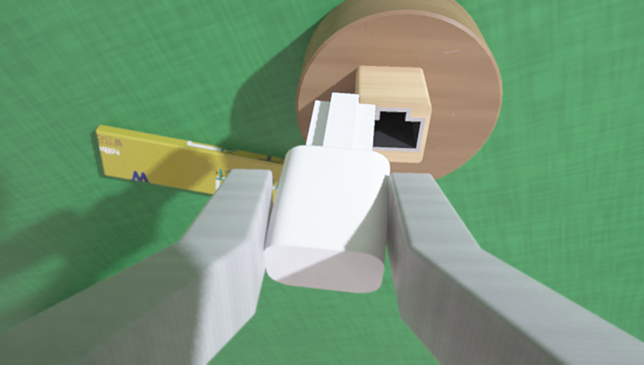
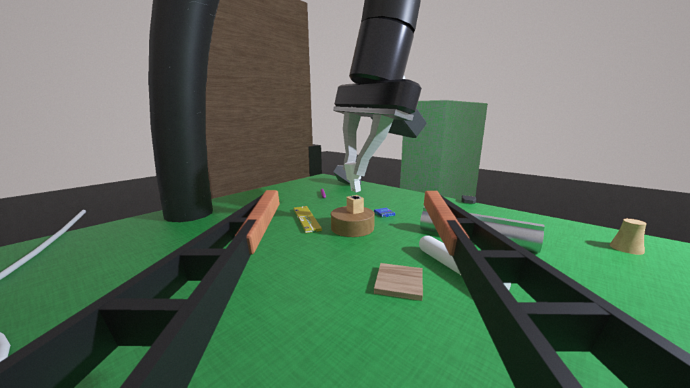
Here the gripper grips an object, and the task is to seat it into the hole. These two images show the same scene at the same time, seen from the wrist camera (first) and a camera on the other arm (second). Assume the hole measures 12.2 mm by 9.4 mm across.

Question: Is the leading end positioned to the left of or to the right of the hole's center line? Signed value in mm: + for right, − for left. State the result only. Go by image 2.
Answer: 1.1

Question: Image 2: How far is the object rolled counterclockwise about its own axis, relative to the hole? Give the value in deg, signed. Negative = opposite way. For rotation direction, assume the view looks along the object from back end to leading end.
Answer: 0

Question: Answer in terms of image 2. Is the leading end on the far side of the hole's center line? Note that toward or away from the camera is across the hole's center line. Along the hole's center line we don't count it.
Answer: yes

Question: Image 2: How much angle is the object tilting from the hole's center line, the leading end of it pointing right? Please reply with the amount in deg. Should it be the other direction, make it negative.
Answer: 10

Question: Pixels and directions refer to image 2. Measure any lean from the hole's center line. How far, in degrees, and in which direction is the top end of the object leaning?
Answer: 10° to the left

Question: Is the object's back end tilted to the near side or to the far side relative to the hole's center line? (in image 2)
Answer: near side

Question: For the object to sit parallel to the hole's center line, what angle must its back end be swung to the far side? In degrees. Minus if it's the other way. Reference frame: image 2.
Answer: 2
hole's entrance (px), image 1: (390, 134)
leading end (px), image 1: (344, 115)
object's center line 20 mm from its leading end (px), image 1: (334, 192)
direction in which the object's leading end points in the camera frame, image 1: [0.13, -0.76, 0.64]
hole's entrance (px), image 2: (355, 197)
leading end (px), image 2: (355, 190)
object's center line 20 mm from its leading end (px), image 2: (353, 175)
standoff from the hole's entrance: 4.9 mm
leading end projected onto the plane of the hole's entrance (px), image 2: (355, 194)
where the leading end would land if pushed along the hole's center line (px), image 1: (345, 102)

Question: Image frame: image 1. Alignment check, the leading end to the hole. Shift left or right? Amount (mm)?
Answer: 9.3 mm right
